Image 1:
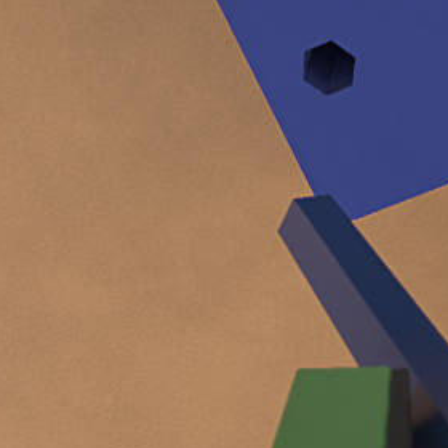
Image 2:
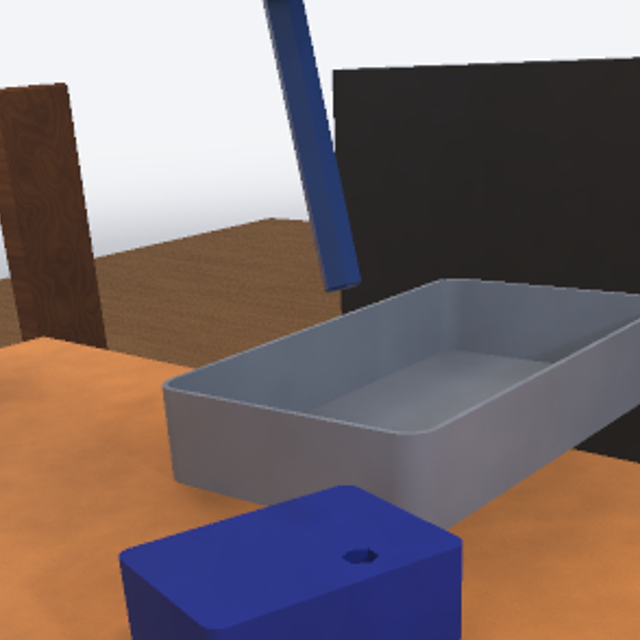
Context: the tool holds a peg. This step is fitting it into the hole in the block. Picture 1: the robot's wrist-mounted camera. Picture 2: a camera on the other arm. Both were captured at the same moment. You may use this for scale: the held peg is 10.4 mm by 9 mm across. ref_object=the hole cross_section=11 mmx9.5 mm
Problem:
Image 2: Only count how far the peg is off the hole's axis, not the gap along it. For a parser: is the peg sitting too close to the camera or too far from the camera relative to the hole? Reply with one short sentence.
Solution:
It is too far from the camera.
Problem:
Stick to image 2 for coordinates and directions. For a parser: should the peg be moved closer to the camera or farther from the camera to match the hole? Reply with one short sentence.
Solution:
It should be moved closer to the camera.
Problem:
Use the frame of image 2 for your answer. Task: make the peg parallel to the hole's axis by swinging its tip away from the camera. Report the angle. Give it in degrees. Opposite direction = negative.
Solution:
15
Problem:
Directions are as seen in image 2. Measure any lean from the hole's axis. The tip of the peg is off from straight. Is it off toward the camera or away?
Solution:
toward
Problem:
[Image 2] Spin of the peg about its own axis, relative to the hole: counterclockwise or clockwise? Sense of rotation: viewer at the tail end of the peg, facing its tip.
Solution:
clockwise
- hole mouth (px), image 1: x=328, y=68
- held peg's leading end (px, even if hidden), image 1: x=313, y=225
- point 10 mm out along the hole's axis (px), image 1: x=324, y=85
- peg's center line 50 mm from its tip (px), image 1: x=401, y=353
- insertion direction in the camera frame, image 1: [0.00, -0.44, 0.90]
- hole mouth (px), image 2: x=360, y=555
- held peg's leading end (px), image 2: x=343, y=288
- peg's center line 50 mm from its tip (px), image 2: x=300, y=83
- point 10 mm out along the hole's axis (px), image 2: x=359, y=524
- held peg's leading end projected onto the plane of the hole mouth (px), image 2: x=353, y=550
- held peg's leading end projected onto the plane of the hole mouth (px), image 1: x=349, y=62
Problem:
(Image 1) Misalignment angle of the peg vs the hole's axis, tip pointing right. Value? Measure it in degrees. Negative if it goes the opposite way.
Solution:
-14
